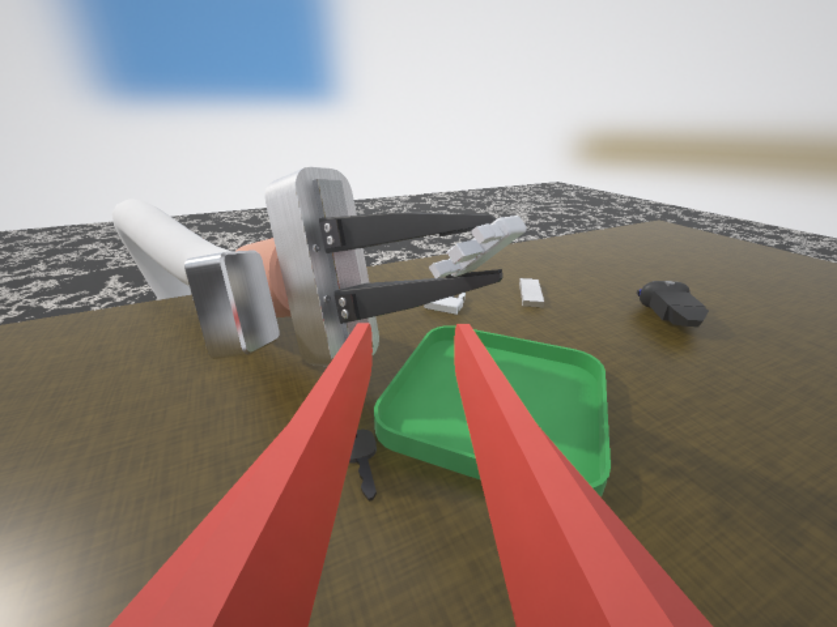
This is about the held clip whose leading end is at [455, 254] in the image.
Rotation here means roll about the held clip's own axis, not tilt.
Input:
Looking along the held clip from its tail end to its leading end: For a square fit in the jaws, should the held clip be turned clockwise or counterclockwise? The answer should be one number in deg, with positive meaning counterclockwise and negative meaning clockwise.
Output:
28

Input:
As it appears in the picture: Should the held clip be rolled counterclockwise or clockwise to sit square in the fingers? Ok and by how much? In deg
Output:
28 deg clockwise

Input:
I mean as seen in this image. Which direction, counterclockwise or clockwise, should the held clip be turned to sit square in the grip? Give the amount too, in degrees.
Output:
28 deg clockwise

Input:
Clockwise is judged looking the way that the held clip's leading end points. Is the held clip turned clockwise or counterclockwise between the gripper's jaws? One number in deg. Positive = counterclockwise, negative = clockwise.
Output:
-28
